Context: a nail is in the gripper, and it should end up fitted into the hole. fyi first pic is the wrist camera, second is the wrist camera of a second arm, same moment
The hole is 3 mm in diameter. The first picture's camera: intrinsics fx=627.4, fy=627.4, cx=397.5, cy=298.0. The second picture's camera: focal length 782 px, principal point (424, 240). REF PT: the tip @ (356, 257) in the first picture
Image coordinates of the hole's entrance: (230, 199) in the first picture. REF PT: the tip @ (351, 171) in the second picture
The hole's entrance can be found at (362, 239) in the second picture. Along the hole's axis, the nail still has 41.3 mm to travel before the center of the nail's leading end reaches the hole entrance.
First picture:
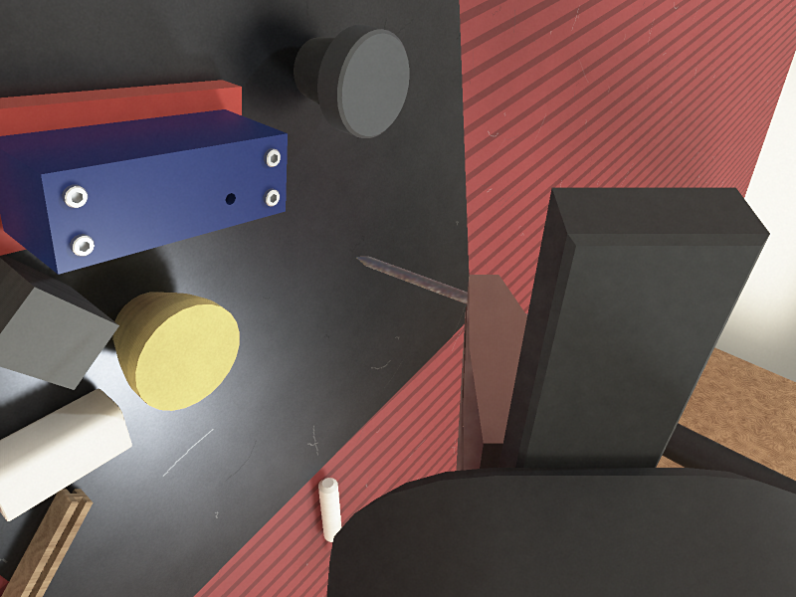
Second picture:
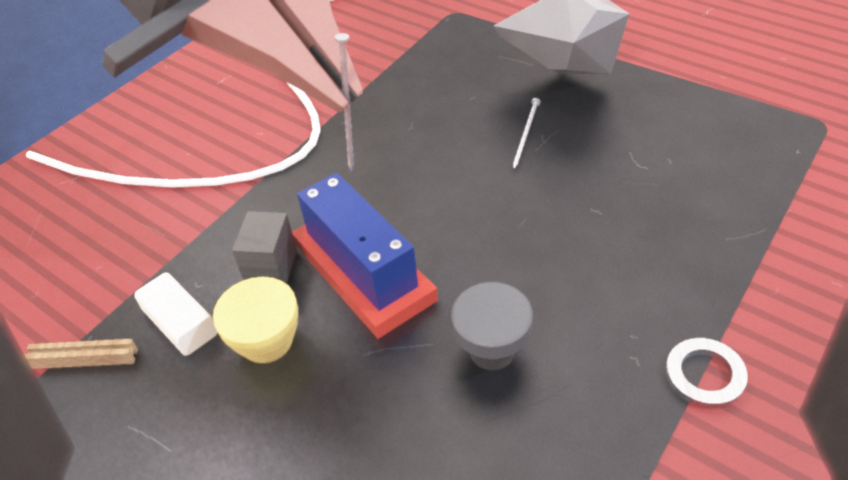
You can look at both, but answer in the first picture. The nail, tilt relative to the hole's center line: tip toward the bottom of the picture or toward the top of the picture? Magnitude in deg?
Down, 5°
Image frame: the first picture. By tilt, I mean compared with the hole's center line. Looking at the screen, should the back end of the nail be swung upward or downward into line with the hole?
downward
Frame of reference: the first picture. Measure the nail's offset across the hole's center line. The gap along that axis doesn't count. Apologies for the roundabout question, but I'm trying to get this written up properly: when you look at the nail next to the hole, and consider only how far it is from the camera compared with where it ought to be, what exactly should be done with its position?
Move it closer to the camera
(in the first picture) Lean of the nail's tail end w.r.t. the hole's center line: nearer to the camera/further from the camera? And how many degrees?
Nearer, 5°
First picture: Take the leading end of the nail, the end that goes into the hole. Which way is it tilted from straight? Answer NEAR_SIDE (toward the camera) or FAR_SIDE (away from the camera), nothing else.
FAR_SIDE
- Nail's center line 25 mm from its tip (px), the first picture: (446, 290)
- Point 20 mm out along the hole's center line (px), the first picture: (283, 225)
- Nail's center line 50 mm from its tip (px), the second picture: (343, 55)
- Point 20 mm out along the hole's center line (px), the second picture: (356, 206)
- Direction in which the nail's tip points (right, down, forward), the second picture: [0.00, 0.74, 0.67]
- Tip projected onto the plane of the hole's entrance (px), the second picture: (365, 243)
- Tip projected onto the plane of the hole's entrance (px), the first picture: (239, 198)
